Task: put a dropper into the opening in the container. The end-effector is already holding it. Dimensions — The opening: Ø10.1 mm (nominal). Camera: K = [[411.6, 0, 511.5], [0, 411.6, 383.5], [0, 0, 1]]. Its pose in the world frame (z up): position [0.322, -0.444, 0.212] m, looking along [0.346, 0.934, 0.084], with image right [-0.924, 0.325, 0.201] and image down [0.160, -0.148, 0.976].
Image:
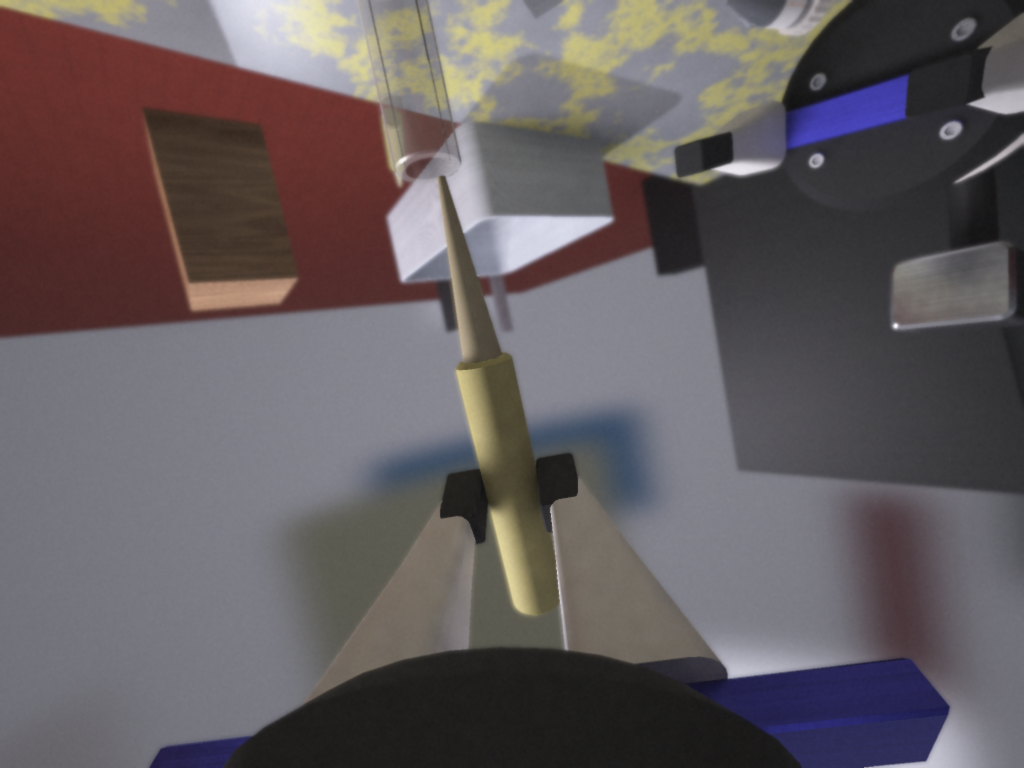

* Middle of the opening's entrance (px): [428, 169]
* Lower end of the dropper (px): [441, 177]
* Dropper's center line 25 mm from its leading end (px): [468, 294]
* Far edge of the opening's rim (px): [431, 178]
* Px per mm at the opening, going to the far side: 2.1
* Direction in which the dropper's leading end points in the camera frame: [-0.21, -0.95, -0.21]
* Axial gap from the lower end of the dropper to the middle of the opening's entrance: 4 mm
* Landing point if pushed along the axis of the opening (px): [437, 160]
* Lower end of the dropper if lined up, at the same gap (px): [432, 185]
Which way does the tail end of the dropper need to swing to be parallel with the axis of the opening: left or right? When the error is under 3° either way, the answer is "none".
none
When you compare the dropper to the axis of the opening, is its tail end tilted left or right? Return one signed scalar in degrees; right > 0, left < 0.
1
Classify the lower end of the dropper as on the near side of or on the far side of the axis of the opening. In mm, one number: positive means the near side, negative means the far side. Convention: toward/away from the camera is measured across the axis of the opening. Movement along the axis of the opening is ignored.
3
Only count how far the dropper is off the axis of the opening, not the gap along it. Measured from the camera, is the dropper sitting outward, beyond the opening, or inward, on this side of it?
Inward
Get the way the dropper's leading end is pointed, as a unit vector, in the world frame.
[-0.03, -0.12, -0.99]
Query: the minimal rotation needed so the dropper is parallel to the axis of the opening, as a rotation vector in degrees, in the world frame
[7, -2, 0]
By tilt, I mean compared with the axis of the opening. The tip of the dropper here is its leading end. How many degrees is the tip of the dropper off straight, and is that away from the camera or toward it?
7°, toward the camera
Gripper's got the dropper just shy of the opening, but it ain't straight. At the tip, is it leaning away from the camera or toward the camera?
Toward
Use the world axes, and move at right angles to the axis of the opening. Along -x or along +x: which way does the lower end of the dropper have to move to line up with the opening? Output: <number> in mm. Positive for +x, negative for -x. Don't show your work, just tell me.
3
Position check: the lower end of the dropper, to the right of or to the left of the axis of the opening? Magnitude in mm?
2 mm right
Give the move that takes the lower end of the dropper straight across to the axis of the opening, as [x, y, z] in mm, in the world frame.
[3.5, 2.1, 0.0]
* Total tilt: 7°
